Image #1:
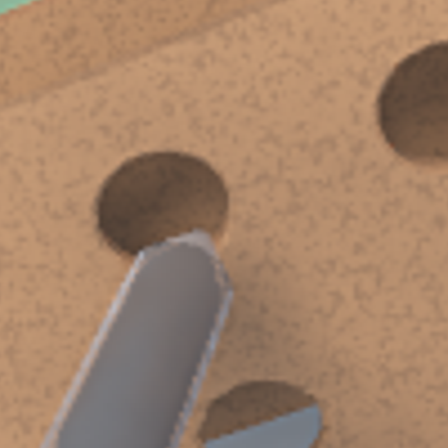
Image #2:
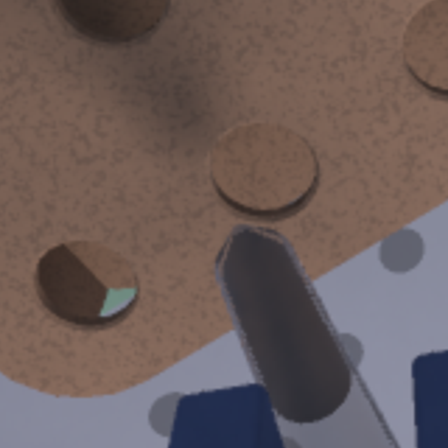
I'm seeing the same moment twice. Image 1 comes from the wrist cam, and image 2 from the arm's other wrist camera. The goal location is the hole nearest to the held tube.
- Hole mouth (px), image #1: x=164, y=214
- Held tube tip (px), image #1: x=199, y=241
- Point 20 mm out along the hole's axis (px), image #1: x=185, y=331
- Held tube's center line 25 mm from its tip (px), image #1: x=128, y=406
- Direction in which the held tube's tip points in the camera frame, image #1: [0.31, -0.40, 0.86]
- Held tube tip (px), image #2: x=240, y=232
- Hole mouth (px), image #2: x=262, y=173
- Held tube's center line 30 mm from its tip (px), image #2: x=309, y=383
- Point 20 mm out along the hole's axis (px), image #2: x=246, y=268
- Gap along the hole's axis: 9.0 mm
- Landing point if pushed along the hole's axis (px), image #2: x=247, y=192
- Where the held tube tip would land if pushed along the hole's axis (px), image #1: x=189, y=194

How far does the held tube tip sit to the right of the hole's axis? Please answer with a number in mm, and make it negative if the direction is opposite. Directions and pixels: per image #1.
2.7

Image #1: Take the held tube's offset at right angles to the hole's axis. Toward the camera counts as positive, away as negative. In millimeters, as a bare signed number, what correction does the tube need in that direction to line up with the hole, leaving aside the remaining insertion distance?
-1.6

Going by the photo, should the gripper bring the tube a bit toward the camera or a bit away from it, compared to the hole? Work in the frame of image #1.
A bit away from the camera, 1.6 mm.

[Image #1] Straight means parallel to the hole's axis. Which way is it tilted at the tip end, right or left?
right

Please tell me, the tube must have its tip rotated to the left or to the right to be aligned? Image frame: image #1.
To the left.

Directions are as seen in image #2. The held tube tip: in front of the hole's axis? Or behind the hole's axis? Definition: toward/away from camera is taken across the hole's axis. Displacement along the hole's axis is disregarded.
Behind

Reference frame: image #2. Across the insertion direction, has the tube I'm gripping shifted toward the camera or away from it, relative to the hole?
It has shifted away from the camera.
